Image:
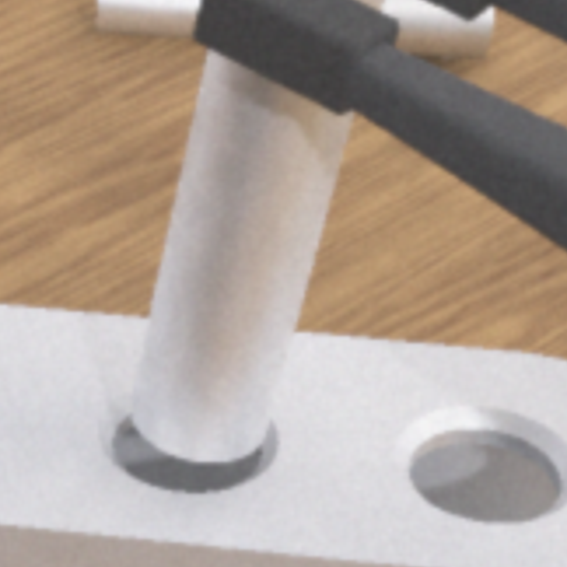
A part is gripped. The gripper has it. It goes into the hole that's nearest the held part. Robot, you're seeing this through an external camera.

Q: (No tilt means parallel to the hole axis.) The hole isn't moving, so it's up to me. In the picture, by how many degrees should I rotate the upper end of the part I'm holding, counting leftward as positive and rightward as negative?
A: 5.8°

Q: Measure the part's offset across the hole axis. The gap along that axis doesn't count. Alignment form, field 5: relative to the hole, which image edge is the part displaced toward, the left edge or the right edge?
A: Right edge

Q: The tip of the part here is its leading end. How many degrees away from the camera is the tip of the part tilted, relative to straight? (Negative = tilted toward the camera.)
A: 1.5°
